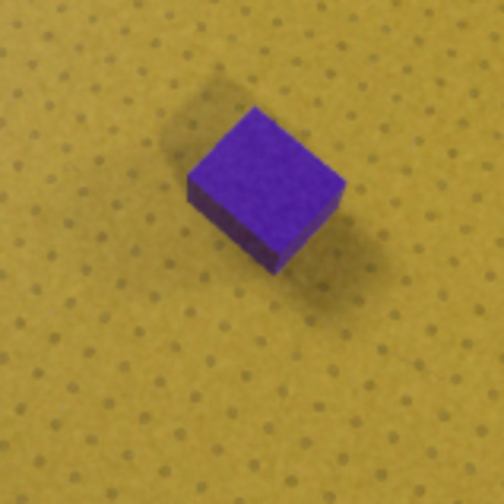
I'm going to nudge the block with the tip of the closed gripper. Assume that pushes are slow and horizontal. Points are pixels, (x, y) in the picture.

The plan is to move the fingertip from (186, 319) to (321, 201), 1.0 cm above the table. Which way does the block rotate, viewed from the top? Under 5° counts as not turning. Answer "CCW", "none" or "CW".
CCW
